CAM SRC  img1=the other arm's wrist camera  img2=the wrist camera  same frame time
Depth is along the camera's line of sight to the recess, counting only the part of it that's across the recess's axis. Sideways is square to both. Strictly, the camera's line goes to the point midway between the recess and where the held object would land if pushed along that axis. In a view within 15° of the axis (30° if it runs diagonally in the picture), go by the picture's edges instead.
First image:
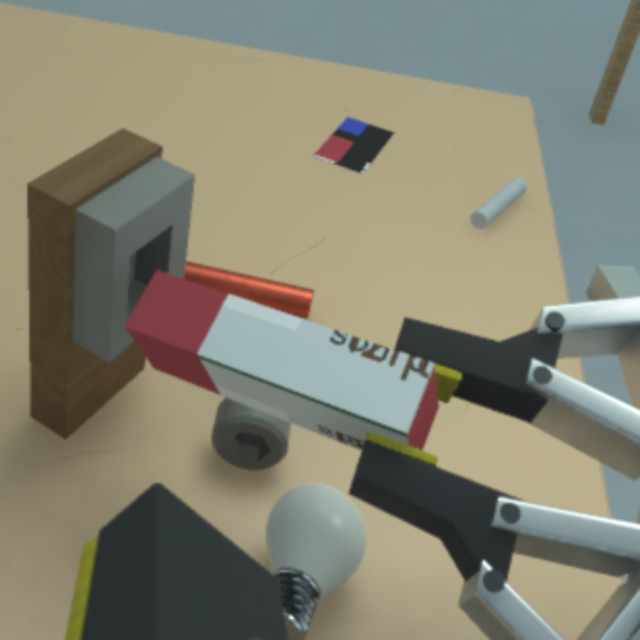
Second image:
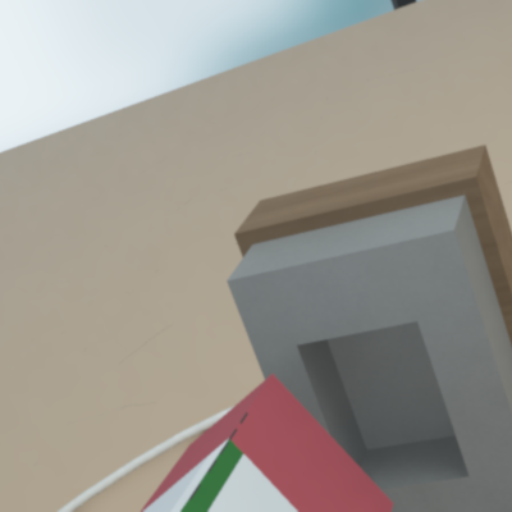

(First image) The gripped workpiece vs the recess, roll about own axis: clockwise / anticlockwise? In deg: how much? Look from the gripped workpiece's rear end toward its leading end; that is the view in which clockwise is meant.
27° anticlockwise

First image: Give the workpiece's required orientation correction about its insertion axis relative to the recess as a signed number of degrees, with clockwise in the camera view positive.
27°

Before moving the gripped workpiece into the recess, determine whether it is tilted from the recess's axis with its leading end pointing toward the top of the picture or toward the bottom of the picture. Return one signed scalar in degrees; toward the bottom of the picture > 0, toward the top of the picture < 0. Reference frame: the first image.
8

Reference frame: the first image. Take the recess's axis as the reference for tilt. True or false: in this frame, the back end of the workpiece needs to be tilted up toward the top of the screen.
False

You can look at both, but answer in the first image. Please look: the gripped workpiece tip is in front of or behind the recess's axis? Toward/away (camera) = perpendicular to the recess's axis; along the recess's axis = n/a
In front

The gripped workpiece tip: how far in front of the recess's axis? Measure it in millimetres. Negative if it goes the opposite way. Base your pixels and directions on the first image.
8
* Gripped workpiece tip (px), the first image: (155, 320)
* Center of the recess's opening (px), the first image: (149, 276)
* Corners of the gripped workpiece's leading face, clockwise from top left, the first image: (156, 269), (182, 314), (153, 368), (124, 326)
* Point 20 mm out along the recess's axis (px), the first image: (203, 306)
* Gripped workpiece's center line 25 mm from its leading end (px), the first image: (231, 348)
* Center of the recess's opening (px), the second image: (383, 411)
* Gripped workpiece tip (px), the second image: (290, 473)
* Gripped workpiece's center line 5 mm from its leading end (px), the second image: (282, 489)
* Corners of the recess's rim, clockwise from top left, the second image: (296, 345), (417, 321), (469, 476), (352, 493)
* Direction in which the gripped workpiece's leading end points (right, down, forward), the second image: [0.20, -0.22, 0.95]
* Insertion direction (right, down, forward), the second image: [0.22, -0.36, 0.90]
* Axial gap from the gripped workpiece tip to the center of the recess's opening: 12 mm
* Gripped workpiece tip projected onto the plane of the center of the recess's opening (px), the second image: (309, 429)
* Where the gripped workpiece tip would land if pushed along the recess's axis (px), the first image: (121, 301)

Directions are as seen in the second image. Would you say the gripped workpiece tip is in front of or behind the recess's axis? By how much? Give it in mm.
8 mm behind

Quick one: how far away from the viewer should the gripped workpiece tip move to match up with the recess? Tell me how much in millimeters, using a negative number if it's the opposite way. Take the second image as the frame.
-8
